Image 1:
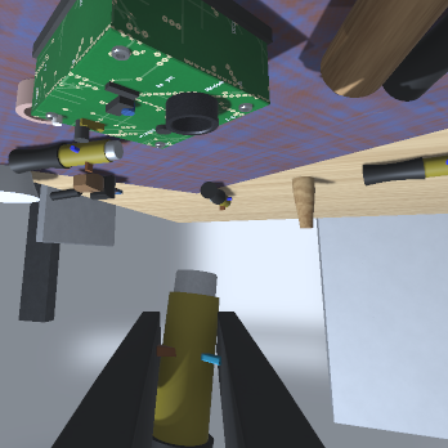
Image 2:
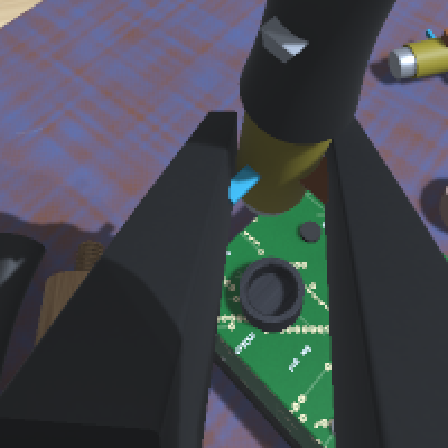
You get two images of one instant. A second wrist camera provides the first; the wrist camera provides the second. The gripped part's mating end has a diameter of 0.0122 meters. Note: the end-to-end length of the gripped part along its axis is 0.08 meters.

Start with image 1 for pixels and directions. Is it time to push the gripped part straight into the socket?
No. Swing the gripped part's tail end 7 degrees right and 9 degrees farther from the camera, pivoting on its leading end. Move the gripped part 1 mm left and 3 mm closer to the camera. Then push it straight in.
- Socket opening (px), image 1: (191, 125)
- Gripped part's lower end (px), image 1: (196, 272)
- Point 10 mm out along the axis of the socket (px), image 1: (192, 156)
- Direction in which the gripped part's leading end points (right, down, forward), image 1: [0.12, -0.93, 0.35]
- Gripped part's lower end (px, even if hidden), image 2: (267, 187)
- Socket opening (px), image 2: (271, 288)
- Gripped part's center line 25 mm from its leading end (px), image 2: (284, 134)
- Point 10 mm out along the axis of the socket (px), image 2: (272, 272)
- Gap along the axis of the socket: 45 mm
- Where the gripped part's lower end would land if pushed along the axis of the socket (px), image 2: (266, 275)
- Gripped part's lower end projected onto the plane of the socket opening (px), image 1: (196, 129)
